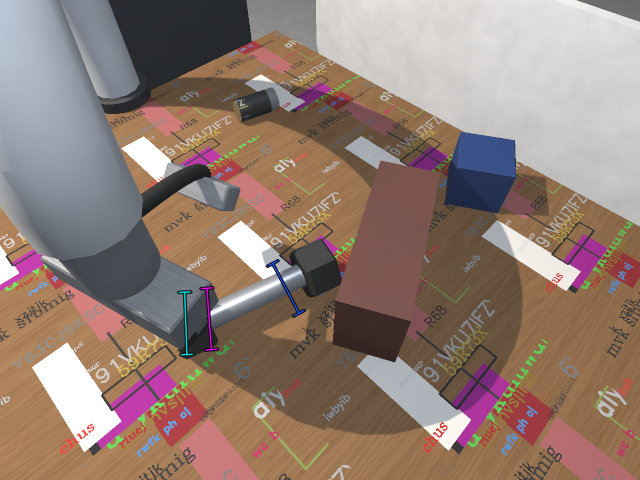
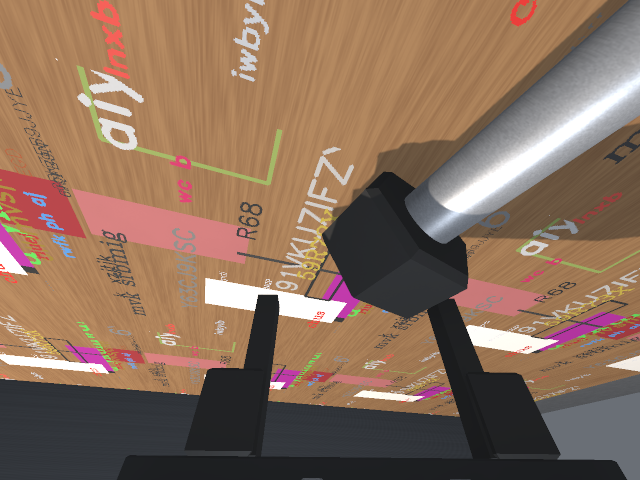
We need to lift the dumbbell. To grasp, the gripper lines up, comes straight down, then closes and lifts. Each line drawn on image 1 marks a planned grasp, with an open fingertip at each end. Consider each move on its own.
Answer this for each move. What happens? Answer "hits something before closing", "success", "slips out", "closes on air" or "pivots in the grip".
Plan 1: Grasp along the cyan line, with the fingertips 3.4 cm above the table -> slips out
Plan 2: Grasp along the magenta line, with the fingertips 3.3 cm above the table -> slips out
